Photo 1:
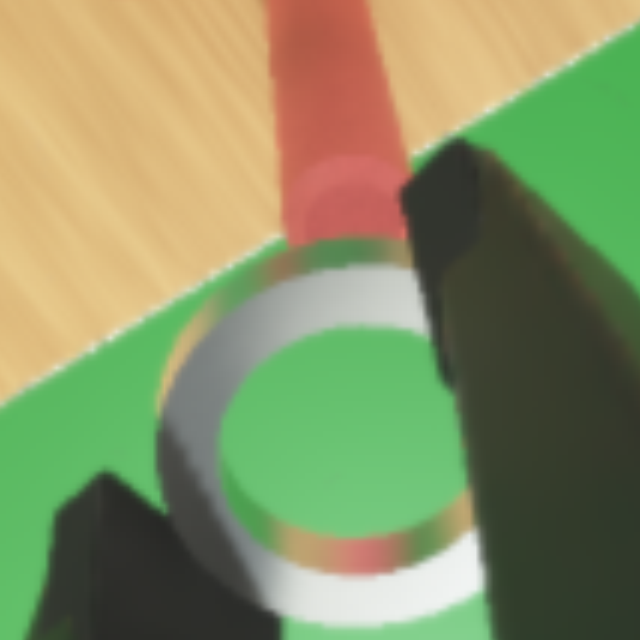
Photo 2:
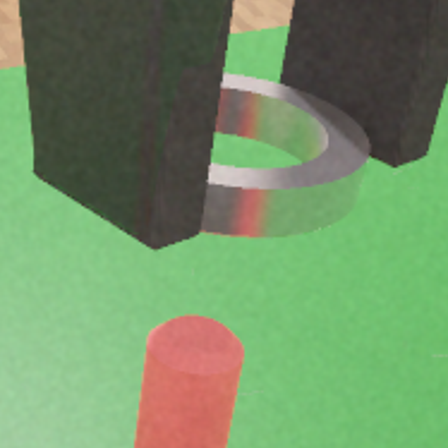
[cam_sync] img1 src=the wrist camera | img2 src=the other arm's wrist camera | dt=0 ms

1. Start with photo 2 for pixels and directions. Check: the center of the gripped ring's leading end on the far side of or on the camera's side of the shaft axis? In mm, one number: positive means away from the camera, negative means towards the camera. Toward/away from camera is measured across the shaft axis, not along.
8.4
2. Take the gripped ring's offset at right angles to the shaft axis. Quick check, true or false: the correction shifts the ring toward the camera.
True
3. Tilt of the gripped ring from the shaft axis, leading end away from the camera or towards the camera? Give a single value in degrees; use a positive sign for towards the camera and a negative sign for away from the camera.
0
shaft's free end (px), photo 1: (352, 227)
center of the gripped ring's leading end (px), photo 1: (358, 418)
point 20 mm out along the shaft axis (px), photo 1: (372, 345)
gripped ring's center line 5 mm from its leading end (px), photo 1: (362, 453)
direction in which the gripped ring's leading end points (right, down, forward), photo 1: [0.01, -0.43, 0.90]
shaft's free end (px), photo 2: (197, 333)
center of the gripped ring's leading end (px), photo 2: (223, 172)
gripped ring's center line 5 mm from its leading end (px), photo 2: (230, 127)
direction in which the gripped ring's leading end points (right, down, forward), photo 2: [-0.11, 0.77, 0.63]
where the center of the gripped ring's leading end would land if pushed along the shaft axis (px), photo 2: (204, 294)
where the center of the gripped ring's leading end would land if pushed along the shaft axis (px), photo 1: (345, 325)
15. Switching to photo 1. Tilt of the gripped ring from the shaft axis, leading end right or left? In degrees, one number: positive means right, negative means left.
0
